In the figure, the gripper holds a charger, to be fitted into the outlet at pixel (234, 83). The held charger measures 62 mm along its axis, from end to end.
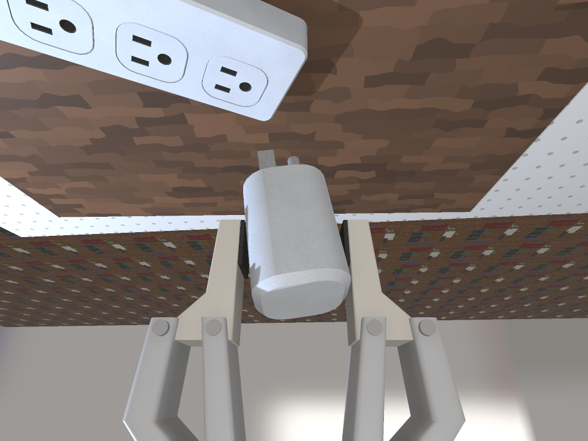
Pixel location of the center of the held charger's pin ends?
(278, 161)
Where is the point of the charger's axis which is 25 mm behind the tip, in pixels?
(287, 208)
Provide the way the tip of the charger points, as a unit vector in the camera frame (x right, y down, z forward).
[-0.15, -0.80, 0.58]
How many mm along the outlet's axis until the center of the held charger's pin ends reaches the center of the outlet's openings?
64.2 mm
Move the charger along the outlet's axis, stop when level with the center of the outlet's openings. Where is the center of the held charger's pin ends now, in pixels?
(281, 52)
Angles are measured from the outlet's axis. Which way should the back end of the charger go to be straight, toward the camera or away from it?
Away from the camera, by 11.1°.
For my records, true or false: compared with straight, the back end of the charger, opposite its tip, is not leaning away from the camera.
True
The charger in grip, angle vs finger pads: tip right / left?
Left
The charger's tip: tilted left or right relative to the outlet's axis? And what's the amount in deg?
7.0° left
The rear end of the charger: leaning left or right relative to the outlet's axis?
Right
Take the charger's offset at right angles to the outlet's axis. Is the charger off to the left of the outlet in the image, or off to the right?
It's off to the right.
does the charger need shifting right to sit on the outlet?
no
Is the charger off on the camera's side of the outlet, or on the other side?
the camera's side
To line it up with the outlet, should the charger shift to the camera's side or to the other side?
the other side
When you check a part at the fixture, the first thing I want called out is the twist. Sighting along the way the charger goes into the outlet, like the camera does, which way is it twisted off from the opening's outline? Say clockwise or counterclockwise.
counterclockwise
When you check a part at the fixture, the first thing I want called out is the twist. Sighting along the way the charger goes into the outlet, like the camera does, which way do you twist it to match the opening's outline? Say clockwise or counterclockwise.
clockwise
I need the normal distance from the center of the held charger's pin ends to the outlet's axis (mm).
32.4
